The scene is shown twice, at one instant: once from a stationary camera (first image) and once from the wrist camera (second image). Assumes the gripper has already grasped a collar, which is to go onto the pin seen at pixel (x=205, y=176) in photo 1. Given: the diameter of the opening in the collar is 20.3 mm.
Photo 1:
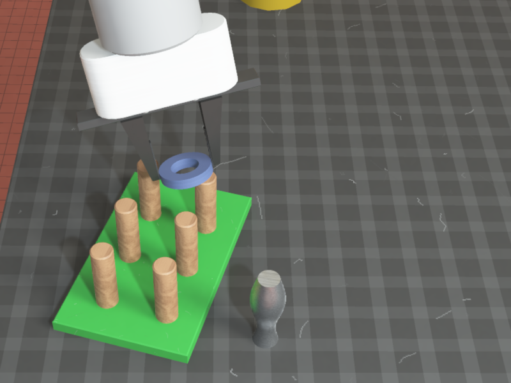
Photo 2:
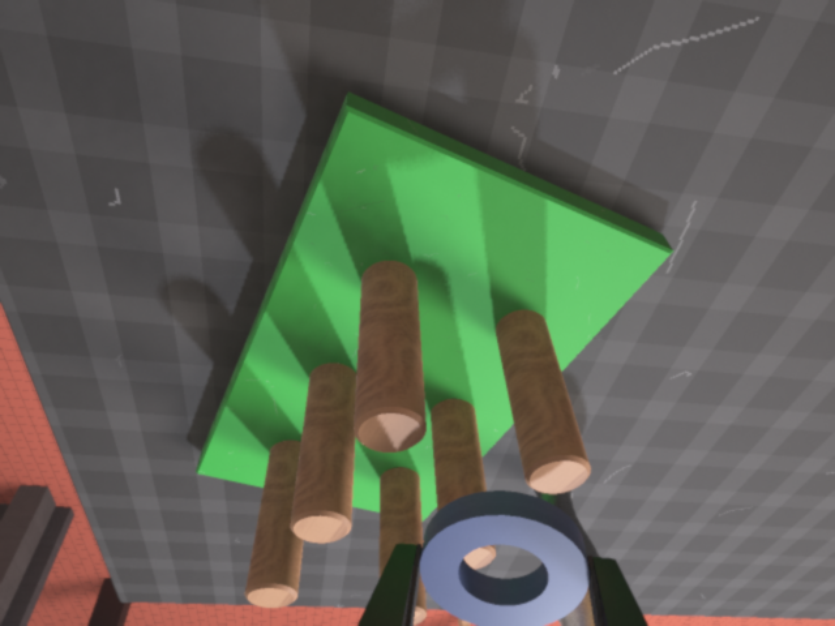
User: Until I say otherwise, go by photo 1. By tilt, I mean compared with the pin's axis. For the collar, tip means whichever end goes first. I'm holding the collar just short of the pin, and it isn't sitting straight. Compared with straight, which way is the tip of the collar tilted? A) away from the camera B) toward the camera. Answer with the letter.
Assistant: B
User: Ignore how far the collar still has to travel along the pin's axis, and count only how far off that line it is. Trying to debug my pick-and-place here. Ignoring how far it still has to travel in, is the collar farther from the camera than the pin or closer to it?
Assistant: Closer
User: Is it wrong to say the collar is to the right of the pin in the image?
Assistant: Yes
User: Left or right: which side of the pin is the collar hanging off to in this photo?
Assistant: left
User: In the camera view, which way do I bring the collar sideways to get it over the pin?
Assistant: To the right
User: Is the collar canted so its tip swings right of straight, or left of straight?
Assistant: Right
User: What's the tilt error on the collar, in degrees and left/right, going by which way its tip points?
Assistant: 10.8° right
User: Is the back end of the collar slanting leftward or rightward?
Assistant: It slants leftward.
